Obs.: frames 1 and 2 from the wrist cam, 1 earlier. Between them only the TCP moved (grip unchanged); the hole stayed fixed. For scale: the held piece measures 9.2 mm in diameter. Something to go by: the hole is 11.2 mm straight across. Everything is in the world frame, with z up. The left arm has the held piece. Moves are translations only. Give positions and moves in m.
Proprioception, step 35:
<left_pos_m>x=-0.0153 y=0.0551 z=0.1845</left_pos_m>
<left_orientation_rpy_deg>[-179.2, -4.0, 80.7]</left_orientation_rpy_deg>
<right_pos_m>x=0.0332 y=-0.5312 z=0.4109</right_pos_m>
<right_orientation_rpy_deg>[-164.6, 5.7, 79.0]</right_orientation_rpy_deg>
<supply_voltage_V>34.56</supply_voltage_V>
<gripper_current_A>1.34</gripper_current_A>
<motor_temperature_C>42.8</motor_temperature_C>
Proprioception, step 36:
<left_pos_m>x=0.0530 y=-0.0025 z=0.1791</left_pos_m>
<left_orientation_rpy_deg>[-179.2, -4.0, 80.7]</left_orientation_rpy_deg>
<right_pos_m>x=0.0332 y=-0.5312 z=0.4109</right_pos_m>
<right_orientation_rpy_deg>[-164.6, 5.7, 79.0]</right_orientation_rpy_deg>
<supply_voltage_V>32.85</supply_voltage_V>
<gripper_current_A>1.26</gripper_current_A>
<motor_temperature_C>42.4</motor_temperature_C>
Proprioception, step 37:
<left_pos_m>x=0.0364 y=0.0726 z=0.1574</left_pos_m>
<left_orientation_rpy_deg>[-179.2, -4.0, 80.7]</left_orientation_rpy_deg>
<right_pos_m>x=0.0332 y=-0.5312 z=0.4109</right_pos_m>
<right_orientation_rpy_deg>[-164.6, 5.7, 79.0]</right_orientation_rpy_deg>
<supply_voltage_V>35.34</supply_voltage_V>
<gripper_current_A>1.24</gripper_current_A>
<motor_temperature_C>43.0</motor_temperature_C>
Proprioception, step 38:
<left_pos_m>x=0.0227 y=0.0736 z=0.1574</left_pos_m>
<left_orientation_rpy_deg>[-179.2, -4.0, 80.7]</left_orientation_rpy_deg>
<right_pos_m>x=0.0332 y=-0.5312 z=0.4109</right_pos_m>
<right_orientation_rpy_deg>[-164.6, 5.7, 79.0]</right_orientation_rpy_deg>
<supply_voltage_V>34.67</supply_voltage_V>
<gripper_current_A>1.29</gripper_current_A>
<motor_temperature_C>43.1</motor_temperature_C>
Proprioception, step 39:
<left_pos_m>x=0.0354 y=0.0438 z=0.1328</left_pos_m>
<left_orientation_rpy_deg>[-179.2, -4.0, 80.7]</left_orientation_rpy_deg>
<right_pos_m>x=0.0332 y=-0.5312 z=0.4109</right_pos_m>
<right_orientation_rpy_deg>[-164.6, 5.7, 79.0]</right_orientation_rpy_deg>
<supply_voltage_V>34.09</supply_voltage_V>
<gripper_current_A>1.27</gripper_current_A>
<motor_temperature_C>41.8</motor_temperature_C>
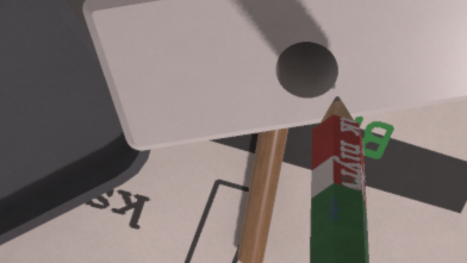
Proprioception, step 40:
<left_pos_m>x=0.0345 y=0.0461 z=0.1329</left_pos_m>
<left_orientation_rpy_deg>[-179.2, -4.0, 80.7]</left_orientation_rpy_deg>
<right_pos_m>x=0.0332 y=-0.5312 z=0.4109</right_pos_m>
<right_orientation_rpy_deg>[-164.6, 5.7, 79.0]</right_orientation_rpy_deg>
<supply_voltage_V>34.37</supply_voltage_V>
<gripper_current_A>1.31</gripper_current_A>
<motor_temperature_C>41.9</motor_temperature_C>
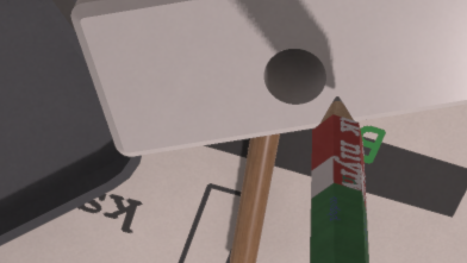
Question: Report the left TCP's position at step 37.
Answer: x=0.0364 y=0.0726 z=0.1574
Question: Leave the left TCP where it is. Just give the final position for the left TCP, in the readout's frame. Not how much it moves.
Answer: x=0.0345 y=0.0461 z=0.1329
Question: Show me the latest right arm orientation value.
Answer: [-164.6, 5.7, 79.0]
